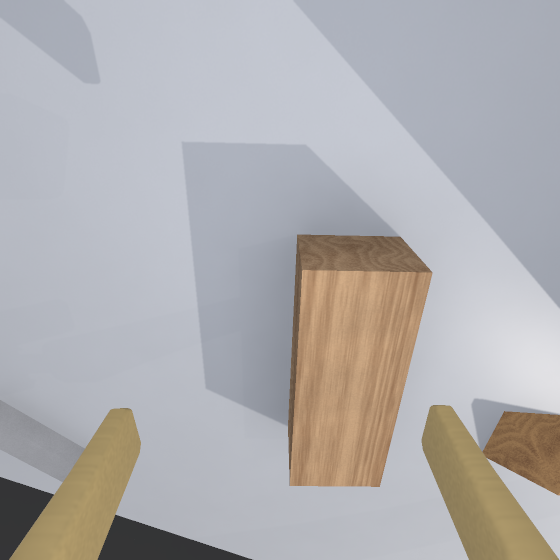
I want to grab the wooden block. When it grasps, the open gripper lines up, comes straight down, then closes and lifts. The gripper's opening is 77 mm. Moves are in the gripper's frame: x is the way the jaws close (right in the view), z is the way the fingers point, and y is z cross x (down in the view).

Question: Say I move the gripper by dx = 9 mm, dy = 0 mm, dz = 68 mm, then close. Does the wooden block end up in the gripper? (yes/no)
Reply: no

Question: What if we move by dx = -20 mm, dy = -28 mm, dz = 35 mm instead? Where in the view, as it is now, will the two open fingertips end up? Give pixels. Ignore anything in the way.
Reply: [95, 275] and [337, 272]
